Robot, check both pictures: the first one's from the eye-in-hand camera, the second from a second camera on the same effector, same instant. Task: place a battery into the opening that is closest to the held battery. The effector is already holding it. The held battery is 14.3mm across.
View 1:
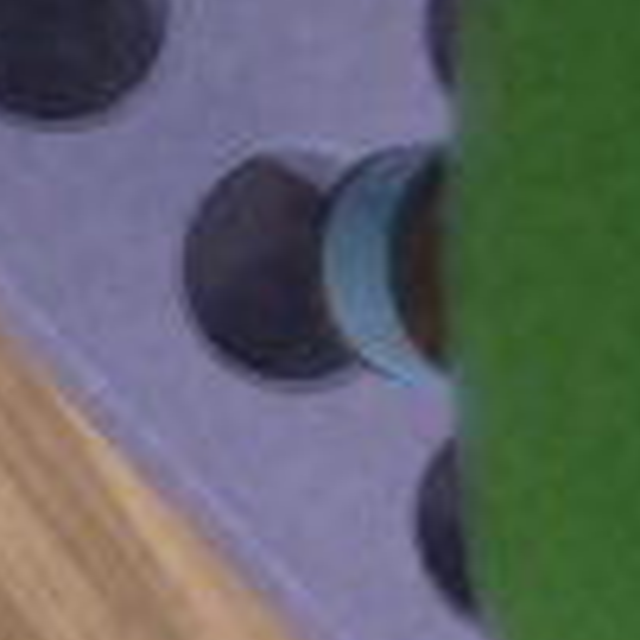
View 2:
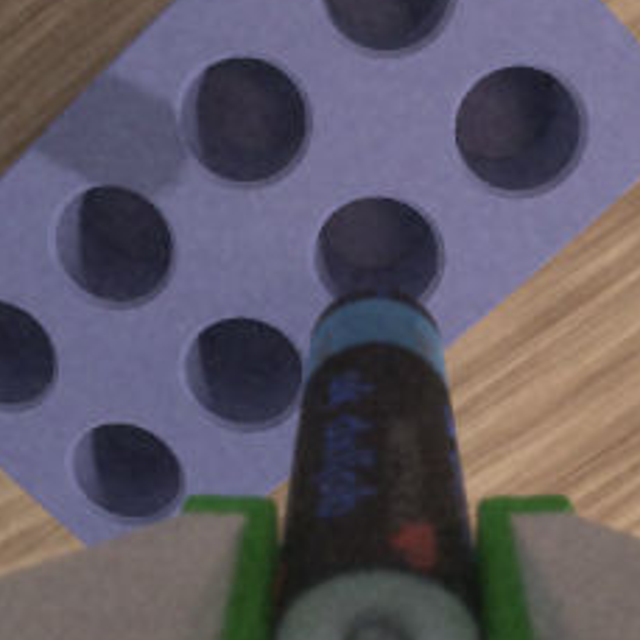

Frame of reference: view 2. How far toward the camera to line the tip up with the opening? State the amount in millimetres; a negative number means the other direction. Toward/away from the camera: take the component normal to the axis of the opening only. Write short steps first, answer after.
View 2: tip at [375, 347], opening at [376, 258]
View 1: tip at [416, 263], opening at [300, 265]
Let g be the gap along the axis, d the offset away from view 2's camera, and s the offset to the right in view 2
s ≈ 0.0 mm
In view 2 it looks 9.7 mm out along the axis: 0.32 g + 0.95 d = 9.7
In view 1 it looks 7.0 mm out along the axis: 0.29 g - 0.96 d = 7.0
Solving: g = 27.4 mm, d = 1.0 mm
So: 1.0
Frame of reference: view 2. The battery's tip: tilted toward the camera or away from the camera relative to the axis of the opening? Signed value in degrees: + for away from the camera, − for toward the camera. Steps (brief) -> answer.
Tip at [375, 347]
30 mm back along its center line: [376, 491]
If it were straight, that would be at [375, 492]
The difference has a component of 0.4 px toward the camera
At about 10.15 px/mm, that's 0.4 / 10.15 = 0.0 mm
Its rear end leans asin(0.0 / 30) = 0° that way
So: 0
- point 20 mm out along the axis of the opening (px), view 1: [390, 263]
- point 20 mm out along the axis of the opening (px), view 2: [376, 313]
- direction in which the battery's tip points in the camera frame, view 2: [0.00, -0.16, 0.99]
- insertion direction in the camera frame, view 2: [0.00, -0.16, 0.99]
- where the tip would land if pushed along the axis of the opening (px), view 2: [376, 265]
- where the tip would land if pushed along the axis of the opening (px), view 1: [287, 265]
